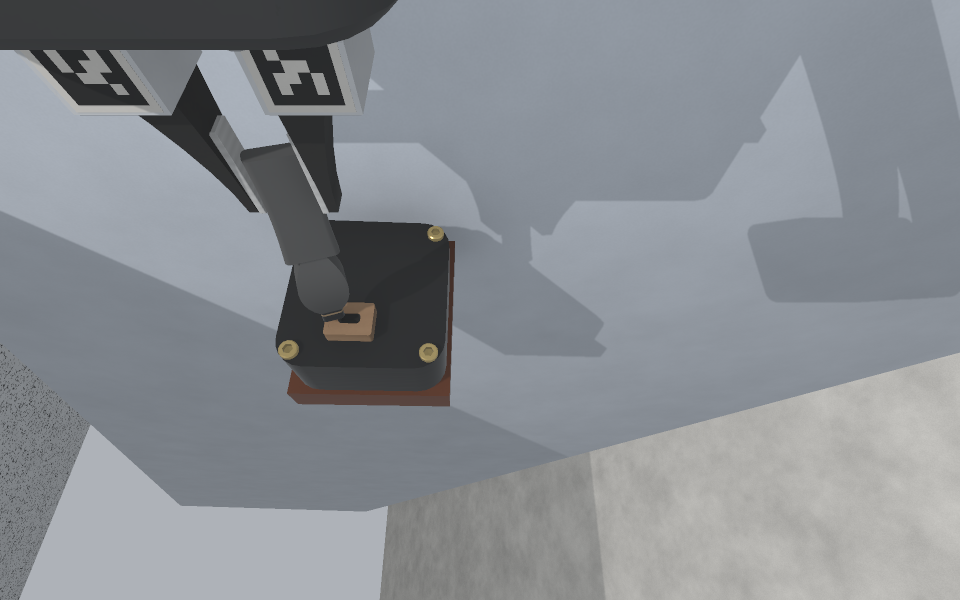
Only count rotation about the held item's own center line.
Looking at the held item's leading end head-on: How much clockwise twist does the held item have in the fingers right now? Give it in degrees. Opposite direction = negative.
21

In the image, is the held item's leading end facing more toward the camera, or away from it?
Away

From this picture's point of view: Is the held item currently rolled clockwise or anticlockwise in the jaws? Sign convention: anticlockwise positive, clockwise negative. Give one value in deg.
21

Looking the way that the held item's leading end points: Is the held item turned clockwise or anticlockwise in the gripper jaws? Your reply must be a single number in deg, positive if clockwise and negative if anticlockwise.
-21
